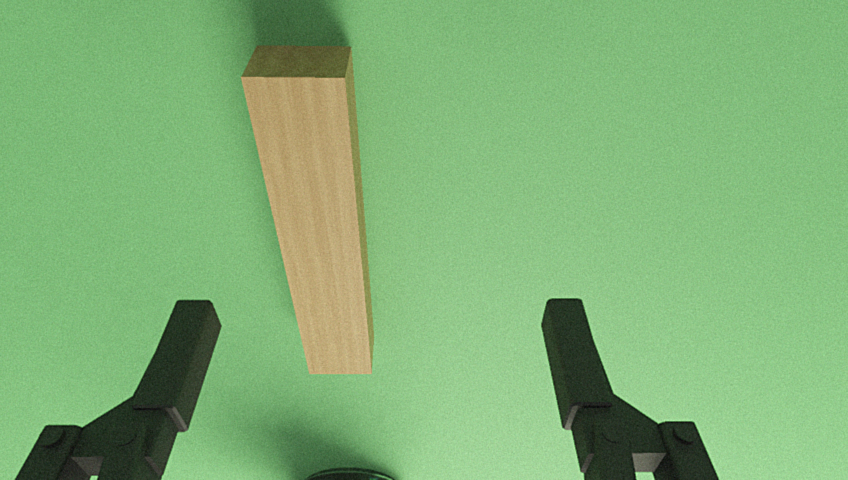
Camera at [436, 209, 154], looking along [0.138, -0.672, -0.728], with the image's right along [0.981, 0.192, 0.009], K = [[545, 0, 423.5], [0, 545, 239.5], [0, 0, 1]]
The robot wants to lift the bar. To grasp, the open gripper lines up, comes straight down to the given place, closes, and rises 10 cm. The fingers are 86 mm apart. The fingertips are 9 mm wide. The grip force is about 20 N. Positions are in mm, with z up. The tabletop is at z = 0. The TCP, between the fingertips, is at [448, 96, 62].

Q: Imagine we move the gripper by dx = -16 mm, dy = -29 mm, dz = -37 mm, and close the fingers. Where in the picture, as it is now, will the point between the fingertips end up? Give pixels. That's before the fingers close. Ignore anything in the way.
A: [327, 275]

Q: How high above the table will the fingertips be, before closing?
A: 25 mm

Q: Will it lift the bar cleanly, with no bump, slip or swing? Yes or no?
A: No

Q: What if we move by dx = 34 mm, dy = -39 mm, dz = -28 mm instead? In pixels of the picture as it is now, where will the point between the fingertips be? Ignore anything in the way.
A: [464, 330]
